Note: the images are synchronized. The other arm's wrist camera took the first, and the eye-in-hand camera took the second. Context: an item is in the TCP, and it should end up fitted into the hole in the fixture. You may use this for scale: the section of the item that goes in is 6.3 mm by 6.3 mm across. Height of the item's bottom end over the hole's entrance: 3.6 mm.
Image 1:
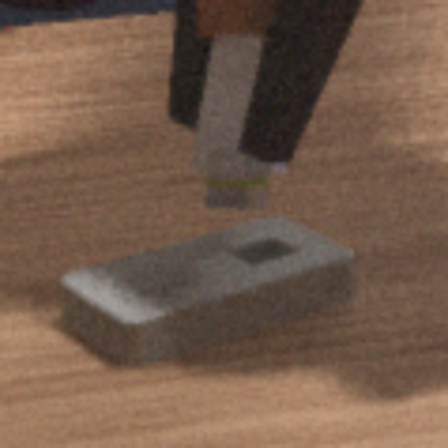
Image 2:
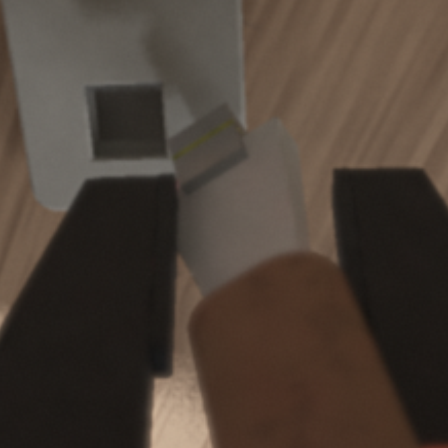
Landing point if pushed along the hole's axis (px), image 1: (239, 232)
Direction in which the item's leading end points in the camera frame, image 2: [-0.21, -0.63, 0.75]
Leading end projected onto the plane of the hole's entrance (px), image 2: (215, 130)
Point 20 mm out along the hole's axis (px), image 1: (253, 108)
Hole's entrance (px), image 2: (126, 122)
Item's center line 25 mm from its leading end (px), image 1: (240, 26)
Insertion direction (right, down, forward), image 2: [-0.02, -0.49, 0.87]
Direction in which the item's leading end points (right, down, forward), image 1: [0.00, 1.00, -0.08]
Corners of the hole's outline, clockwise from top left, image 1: (226, 250), (272, 237), (299, 251), (253, 264)
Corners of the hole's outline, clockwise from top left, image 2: (83, 86), (161, 83), (166, 156), (92, 158)
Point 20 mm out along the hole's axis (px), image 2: (97, 209)
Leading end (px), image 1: (237, 207)
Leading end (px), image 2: (214, 143)

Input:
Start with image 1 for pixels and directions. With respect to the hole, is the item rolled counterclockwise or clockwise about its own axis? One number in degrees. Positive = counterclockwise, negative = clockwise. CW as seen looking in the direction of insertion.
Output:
+30
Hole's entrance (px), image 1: (263, 250)

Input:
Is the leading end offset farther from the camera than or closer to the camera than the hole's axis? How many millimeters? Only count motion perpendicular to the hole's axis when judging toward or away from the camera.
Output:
Farther, 8 mm

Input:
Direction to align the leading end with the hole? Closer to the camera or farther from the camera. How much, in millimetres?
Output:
Closer, 8 mm
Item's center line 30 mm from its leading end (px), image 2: (287, 372)

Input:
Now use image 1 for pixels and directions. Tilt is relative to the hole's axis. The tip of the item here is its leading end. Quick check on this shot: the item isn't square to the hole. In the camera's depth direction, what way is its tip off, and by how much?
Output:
Toward the camera, 15°

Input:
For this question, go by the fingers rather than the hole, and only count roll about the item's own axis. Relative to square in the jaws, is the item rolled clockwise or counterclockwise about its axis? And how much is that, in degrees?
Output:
Counterclockwise, 29 degrees

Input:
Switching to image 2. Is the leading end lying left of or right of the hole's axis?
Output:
Right

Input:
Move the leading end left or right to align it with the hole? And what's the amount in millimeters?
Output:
Left, 8 mm
